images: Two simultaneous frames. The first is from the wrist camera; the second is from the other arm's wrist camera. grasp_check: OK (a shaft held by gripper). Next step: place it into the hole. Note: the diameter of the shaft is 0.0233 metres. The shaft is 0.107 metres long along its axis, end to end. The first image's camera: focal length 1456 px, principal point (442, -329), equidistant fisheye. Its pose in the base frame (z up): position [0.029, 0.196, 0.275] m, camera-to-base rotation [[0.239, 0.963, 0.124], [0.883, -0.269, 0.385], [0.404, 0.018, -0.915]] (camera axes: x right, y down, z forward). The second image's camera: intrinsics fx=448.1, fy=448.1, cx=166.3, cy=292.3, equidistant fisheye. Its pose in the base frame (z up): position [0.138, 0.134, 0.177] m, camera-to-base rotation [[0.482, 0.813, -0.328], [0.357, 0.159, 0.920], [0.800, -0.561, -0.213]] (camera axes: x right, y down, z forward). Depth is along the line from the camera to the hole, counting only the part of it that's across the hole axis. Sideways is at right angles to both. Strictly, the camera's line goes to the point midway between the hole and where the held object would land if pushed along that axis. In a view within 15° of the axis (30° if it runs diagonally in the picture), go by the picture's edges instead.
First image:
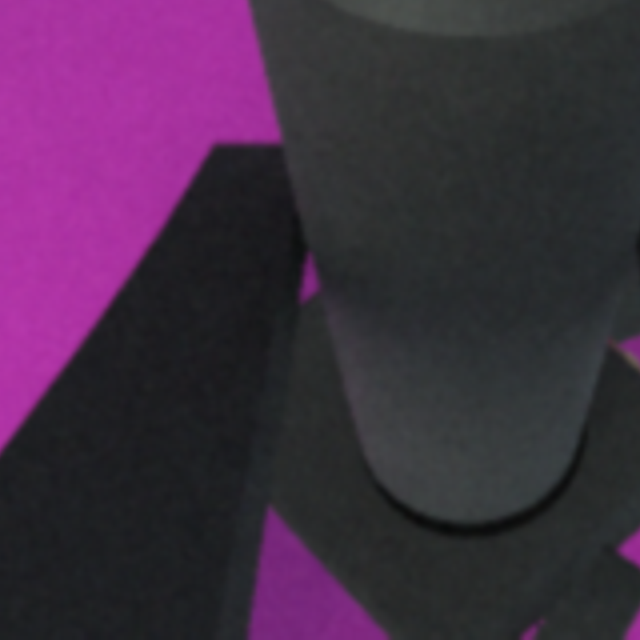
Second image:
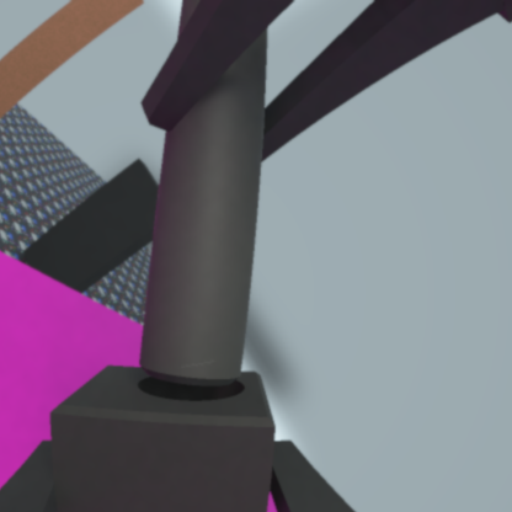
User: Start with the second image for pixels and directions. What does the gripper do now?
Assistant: Swing the shaft's rear end 5.0 degrees to the left and 4.7 degrees nearer to the camera, pivoting on its tip. Move the shaft 0.5 mm to the right. Then slide it straight in.
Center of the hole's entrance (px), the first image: (472, 430)
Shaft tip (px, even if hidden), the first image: (468, 421)
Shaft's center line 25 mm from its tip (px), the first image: (469, 355)
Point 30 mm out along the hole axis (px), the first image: (434, 351)
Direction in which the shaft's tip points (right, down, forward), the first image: [0.01, 0.69, 0.72]
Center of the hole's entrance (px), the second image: (191, 385)
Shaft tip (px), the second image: (189, 376)
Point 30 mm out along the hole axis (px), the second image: (194, 252)
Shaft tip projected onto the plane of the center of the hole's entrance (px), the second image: (188, 384)
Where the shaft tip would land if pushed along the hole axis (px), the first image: (471, 425)
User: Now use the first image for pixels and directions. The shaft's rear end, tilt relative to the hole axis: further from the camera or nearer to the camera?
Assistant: Nearer
